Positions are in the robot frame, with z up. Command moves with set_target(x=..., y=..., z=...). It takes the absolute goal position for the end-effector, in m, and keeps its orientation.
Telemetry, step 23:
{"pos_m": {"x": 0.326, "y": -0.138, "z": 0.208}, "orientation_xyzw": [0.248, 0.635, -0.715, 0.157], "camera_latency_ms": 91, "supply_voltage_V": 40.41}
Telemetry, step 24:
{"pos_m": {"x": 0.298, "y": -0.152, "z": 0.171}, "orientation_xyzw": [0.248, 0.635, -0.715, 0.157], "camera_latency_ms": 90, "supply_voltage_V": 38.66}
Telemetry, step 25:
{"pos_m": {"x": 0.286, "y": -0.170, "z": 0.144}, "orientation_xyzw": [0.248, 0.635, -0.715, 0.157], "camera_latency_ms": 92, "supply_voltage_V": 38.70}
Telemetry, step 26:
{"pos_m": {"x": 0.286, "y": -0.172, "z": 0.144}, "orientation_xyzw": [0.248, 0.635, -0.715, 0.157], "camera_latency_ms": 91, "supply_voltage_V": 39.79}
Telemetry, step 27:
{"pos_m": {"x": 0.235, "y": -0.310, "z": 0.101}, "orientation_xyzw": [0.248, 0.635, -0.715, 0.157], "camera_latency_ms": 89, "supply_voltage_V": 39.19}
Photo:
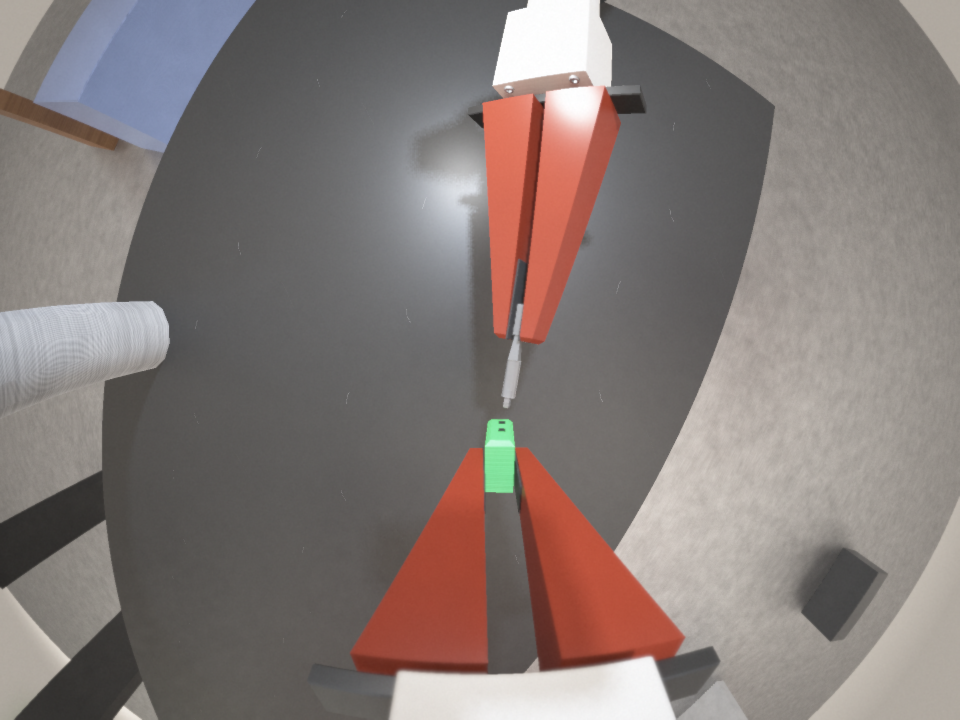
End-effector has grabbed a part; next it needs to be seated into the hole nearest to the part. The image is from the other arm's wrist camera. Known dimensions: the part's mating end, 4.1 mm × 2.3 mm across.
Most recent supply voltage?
39.19 V
